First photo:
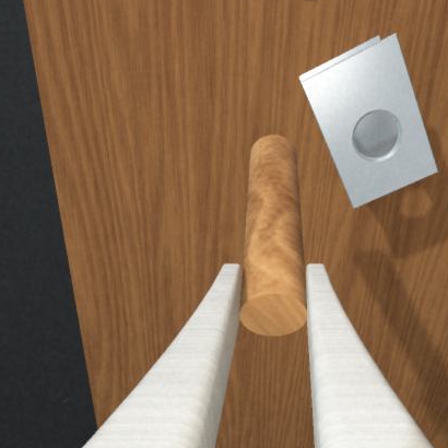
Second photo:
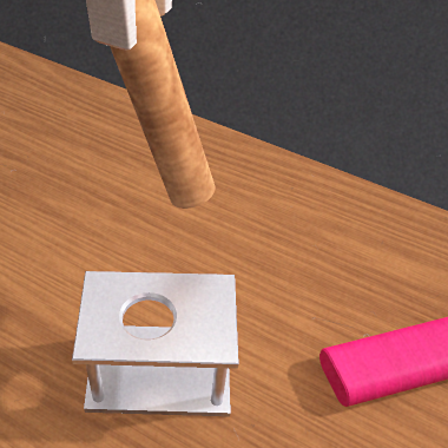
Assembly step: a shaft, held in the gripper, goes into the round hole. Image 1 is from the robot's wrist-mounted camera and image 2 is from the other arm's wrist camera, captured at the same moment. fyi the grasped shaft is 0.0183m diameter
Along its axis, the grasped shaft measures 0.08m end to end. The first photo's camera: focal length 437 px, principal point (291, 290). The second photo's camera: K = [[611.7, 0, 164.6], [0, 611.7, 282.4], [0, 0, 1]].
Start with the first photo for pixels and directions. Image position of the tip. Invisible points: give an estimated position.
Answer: (273, 156)

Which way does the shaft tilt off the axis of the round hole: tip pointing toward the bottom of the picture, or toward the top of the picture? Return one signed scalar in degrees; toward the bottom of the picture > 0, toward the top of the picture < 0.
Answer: -19

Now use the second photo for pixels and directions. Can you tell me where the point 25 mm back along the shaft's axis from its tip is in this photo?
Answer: (173, 139)

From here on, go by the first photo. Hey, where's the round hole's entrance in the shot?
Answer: (377, 136)

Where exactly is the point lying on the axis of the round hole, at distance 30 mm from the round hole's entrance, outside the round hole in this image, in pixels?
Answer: (391, 150)

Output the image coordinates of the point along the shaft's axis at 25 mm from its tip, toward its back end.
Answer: (273, 194)

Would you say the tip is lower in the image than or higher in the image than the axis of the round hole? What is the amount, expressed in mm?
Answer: 3 mm lower

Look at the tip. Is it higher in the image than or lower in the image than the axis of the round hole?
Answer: lower

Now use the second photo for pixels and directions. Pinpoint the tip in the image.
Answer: (192, 193)

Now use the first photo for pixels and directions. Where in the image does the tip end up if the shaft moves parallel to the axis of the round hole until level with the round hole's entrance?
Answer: (275, 144)

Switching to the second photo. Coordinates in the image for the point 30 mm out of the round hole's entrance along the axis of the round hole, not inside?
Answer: (145, 265)

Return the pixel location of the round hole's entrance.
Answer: (148, 315)

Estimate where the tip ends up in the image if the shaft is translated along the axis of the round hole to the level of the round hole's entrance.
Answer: (190, 235)
